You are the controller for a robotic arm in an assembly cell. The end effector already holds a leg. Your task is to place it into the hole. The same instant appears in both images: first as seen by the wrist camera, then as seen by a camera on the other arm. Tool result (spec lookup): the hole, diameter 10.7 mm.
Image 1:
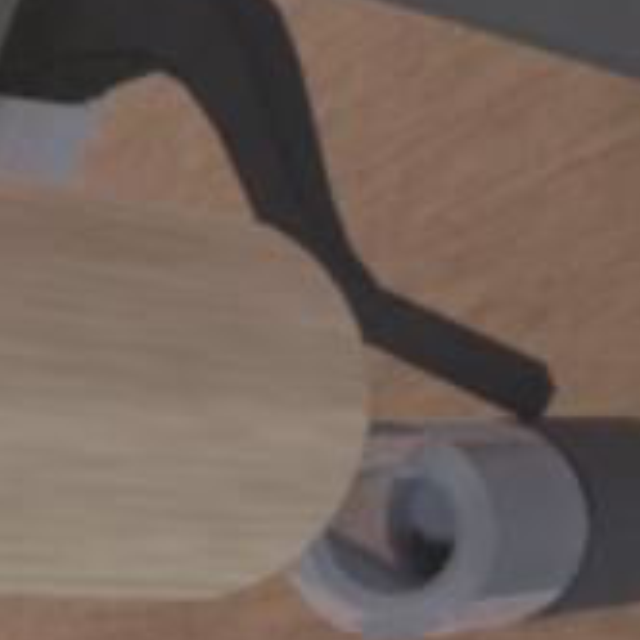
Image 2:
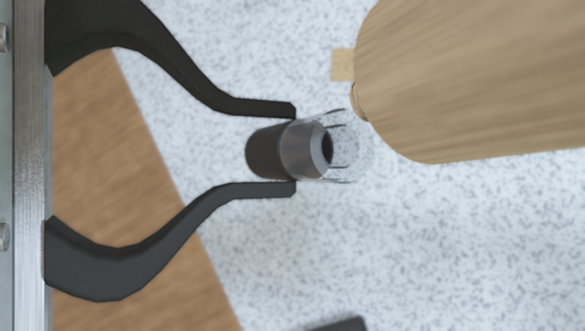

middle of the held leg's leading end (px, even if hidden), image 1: (288, 417)
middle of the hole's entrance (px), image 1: (382, 530)
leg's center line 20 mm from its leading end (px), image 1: (145, 401)
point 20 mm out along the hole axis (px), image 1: (254, 541)
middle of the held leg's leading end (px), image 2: (369, 98)
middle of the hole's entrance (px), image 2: (343, 146)
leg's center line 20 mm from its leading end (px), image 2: (448, 69)
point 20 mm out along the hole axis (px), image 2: (402, 140)
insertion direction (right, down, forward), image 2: [-0.44, 0.00, 0.90]
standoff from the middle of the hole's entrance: 15.3 mm
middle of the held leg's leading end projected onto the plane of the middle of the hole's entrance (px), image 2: (329, 109)
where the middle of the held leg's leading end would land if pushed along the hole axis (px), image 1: (385, 416)
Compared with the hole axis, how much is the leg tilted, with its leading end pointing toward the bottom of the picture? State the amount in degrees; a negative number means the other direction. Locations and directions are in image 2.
4
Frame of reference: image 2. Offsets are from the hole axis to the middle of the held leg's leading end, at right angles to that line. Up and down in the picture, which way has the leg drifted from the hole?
Up
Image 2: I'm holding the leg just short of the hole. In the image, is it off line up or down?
up
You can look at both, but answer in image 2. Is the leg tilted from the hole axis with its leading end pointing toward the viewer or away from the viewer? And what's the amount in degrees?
1° away
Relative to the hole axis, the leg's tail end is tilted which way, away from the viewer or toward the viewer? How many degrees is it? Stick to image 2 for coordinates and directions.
1° toward
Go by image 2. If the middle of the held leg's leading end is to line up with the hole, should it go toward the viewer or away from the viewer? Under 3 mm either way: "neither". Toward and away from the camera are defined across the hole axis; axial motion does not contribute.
neither
